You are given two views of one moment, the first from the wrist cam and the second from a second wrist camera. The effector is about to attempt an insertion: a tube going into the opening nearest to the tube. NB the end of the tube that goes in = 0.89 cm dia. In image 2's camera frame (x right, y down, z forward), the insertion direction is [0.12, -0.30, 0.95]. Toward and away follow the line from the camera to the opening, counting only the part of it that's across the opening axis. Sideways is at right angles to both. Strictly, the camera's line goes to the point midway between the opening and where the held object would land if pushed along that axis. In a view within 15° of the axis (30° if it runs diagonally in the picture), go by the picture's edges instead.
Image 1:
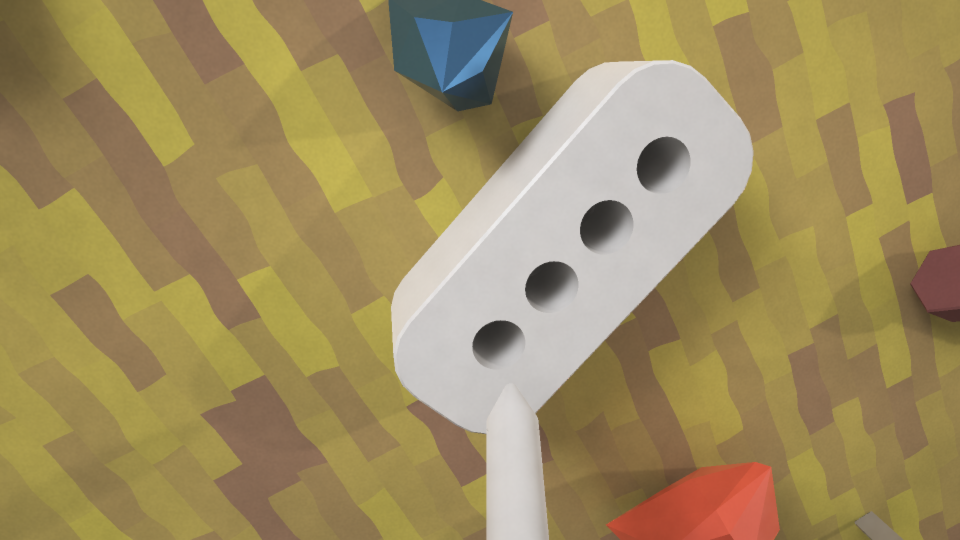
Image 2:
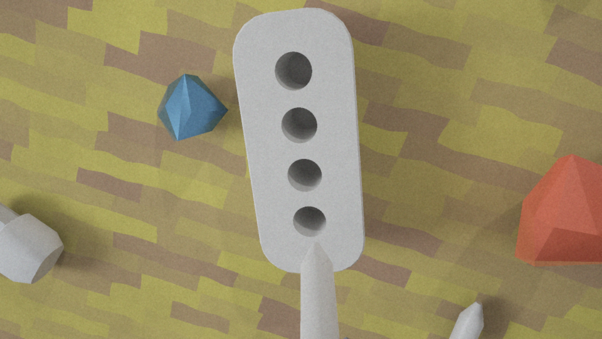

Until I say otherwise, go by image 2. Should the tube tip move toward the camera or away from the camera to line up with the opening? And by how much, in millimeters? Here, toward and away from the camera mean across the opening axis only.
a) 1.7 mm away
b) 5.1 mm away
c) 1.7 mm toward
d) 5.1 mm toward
c

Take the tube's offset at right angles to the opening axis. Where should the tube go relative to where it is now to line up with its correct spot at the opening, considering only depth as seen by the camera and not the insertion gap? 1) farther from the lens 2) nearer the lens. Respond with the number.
2

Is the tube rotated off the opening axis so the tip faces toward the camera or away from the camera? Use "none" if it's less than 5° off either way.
Toward

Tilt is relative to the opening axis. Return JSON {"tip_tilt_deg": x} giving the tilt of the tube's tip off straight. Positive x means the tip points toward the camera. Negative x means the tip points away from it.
{"tip_tilt_deg": 17}

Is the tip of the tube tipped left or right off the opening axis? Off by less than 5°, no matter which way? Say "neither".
Left

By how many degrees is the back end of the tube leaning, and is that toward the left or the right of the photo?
10°, toward the right.

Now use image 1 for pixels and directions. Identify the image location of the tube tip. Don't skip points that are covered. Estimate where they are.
[510, 387]

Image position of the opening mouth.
[499, 345]

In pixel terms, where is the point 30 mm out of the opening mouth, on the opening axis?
[536, 432]

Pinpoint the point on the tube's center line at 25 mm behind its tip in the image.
[516, 514]

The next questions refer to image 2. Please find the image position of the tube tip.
[315, 244]

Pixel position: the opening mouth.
[309, 221]

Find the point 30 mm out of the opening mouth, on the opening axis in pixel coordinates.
[296, 275]

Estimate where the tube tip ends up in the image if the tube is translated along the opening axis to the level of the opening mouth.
[318, 228]

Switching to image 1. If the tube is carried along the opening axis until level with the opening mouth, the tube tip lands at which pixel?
[500, 362]

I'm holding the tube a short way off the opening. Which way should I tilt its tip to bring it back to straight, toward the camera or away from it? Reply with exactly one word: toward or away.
away

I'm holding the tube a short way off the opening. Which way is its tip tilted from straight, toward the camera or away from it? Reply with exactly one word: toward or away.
toward
